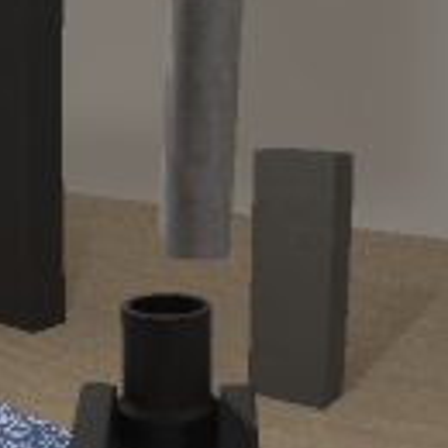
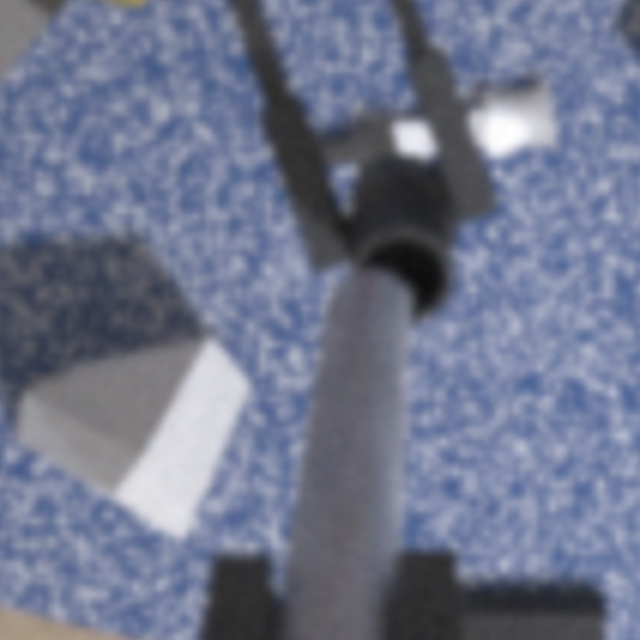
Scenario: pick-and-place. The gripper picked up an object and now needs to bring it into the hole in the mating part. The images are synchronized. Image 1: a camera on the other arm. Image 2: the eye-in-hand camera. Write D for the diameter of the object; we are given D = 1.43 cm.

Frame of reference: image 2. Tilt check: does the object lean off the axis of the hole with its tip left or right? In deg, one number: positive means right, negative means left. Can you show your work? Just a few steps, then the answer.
Tip at (368, 308)
50 mm back along its center line: (351, 480)
If it were straight, that would be at (364, 472)
The difference has a component of 13.7 px left
At about 7.36 px/mm, that's 13.7 / 7.36 = 1.9 mm
Its tail end leans asin(1.9 / 50) = 2° that way, so its tip points right
Answer: +2
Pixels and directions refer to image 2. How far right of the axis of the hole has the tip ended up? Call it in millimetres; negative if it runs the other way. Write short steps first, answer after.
Tip at (368, 308), hole at (403, 278)
Gap along the axis ≈ 11.4 mm
Pushed straight in, it lands at (369, 278)
Its miss has a component of 33.6 px left
Scale that way ≈ 5.75 px/mm
Offset = 33.6 / 5.75 = 5.8 mm
Answer: -5.8
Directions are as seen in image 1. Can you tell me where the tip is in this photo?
(193, 252)
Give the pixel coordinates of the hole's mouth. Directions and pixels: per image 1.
(166, 304)
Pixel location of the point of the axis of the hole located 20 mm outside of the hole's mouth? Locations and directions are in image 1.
(166, 208)
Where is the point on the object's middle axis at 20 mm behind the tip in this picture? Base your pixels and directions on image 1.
(198, 151)
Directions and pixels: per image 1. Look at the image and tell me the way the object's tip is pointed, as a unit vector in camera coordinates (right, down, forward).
[-0.05, 0.99, 0.11]
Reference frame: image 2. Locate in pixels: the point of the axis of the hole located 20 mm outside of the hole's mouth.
(404, 331)
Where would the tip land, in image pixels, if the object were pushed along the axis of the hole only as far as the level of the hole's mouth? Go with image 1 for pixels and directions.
(193, 307)
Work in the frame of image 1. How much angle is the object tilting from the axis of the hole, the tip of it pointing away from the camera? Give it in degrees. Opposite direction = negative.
-1
